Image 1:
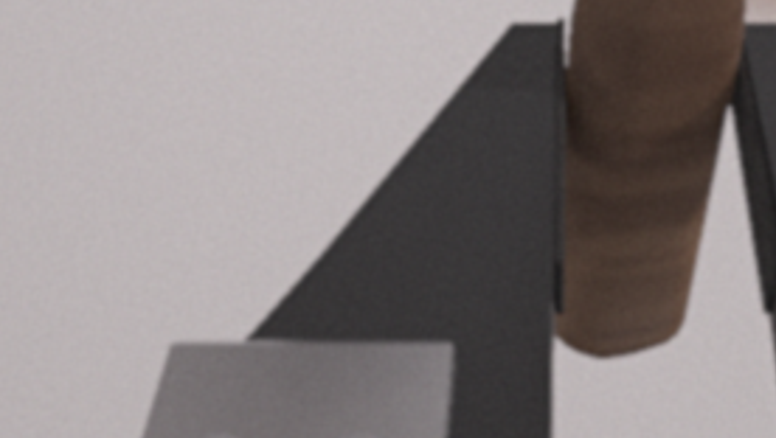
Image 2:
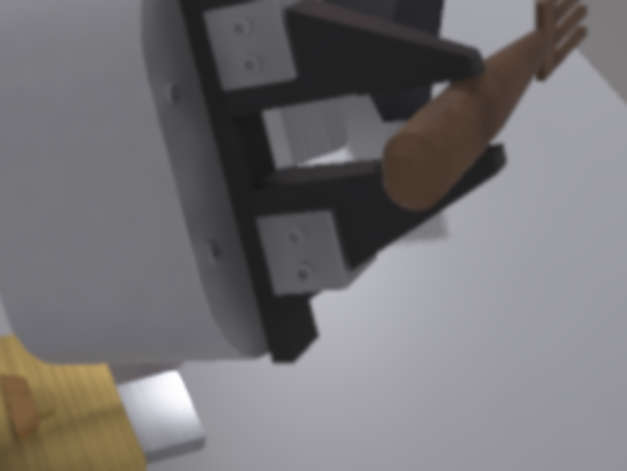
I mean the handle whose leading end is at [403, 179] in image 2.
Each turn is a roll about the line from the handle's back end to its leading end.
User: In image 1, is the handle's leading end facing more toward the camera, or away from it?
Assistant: away

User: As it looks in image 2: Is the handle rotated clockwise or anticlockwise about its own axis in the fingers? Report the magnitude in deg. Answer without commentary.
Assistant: clockwise, 14 degrees

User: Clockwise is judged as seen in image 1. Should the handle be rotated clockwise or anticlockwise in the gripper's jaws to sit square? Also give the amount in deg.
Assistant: clockwise, 14 degrees
